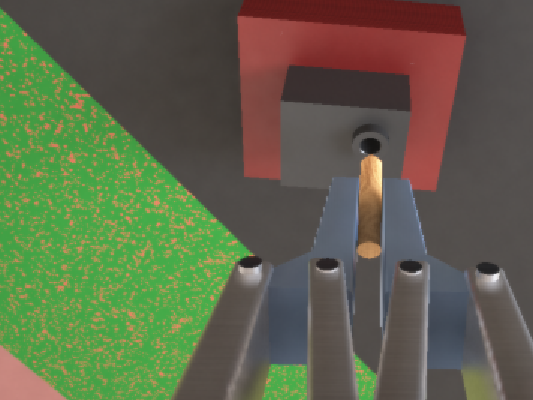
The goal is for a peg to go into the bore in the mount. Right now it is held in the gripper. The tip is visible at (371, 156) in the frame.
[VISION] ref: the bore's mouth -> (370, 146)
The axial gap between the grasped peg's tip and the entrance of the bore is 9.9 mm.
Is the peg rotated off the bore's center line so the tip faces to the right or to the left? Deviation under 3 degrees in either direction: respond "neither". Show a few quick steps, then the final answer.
Tip at (371, 156)
30 mm back along its center line: (369, 231)
If it were straight, that would be at (369, 228)
The difference has a component of 0.1 px to the left
At about 3.78 px/mm, that's 0.1 / 3.78 = 0.0 mm
Its back end leans asin(0.0 / 30) = 0° that way
Answer: neither
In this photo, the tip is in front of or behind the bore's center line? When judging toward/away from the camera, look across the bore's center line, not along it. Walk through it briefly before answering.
Tip at (371, 156), bore at (370, 146)
Gap along the axis ≈ 9.9 mm
Pushed straight in, it lands at (372, 136)
Its miss has a component of 10.3 px toward the viewer
Scale that way ≈ 2.49 px/mm
Offset = 10.3 / 2.49 = 4.1 mm
Answer: in front
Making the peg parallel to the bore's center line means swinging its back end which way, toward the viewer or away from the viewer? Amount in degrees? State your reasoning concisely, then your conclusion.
Tip at (371, 156)
30 mm back along its center line: (369, 231)
If it were straight, that would be at (369, 228)
The difference has a component of 2.6 px away from the viewer
At about 2.66 px/mm, that's 2.6 / 2.66 = 1.0 mm
Its back end leans asin(1.0 / 30) = 2° that way, so its tip points toward the viewer
Answer: toward, 2 degrees
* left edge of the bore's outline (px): (360, 146)
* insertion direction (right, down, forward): [0.01, -0.59, 0.80]
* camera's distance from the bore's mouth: 20.3 cm
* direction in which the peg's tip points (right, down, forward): [0.01, -0.62, 0.78]
